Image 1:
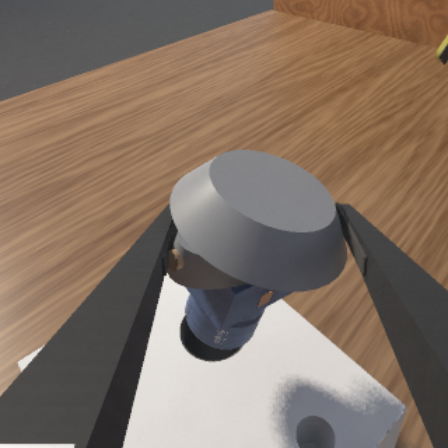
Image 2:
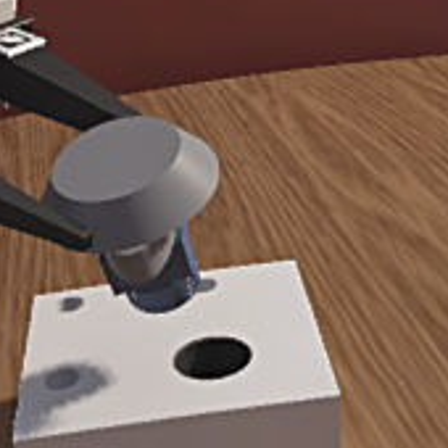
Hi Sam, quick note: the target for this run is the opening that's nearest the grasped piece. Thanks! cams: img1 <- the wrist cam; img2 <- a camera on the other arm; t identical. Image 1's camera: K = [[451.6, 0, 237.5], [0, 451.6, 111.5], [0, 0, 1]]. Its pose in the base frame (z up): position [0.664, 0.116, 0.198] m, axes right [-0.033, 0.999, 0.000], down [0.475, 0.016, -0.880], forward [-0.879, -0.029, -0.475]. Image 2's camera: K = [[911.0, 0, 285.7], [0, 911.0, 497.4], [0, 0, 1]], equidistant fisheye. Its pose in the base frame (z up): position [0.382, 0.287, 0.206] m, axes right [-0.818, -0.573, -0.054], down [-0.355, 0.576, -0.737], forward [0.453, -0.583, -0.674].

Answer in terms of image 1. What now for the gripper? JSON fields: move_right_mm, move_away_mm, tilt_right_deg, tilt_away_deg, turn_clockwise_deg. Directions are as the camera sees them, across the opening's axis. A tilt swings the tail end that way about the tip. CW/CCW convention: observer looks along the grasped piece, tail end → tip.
{"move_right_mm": -2.1, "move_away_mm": 14.0, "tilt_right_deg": -17, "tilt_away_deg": -3, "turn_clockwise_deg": 0}
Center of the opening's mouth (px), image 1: (214, 328)
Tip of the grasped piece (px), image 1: (219, 317)
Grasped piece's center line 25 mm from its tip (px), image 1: (242, 261)
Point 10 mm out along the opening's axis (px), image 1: (213, 311)
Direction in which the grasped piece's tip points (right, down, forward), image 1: [-0.30, 0.87, 0.39]
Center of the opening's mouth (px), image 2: (212, 357)
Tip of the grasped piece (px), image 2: (164, 287)
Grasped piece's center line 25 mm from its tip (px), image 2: (142, 230)
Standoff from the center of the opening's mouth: 24.5 mm
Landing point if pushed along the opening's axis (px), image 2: (173, 351)
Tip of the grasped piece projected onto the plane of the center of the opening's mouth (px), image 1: (221, 363)
